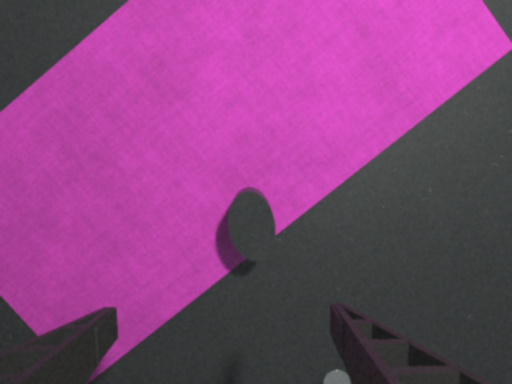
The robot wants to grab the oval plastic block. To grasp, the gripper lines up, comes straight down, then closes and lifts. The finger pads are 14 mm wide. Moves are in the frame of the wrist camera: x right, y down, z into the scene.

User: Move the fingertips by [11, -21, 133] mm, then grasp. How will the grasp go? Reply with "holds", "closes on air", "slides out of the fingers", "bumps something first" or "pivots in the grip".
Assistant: holds

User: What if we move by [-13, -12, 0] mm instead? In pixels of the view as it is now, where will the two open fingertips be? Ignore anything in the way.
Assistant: [87, 294] and [299, 290]

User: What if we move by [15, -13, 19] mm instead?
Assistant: [165, 279] and [353, 276]

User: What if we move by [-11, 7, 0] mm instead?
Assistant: [92, 338] and [304, 334]

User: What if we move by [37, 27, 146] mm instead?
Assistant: [230, 286] and [333, 284]

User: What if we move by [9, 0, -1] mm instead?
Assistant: [137, 323] and [351, 319]

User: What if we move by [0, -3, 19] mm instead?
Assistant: [134, 300] and [320, 297]
